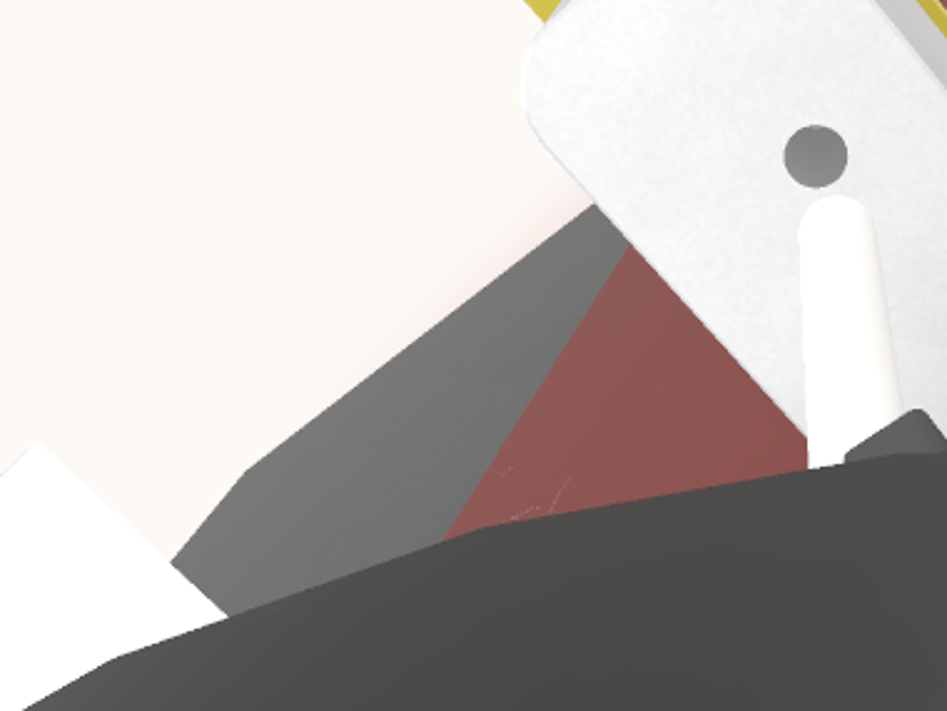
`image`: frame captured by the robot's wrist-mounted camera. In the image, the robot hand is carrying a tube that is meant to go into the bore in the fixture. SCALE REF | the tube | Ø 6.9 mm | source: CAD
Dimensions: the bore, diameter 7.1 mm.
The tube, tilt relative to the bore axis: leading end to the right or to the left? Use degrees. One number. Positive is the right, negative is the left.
-1
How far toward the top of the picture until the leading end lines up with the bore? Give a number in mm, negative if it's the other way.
-4
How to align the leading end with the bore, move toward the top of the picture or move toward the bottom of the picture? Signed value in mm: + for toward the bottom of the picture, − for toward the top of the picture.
4
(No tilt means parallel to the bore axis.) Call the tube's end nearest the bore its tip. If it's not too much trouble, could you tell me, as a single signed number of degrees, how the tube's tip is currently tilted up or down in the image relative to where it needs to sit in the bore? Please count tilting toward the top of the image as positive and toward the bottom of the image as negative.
+2°
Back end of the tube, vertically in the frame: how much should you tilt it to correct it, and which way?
2°, up
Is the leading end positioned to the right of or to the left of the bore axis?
right
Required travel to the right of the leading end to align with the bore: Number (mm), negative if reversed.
-2
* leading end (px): [837, 232]
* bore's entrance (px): [815, 156]
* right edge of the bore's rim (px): [847, 156]
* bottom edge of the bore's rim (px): [815, 188]
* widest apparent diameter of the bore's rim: 64 px
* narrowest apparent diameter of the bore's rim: 63 px
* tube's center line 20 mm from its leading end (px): [845, 315]
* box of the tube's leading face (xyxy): [799, 195, 875, 268]
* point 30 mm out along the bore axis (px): [815, 237]
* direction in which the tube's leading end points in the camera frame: [-0.01, -0.44, 0.90]
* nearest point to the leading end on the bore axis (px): [815, 271]
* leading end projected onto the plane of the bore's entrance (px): [834, 123]
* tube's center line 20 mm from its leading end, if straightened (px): [839, 306]
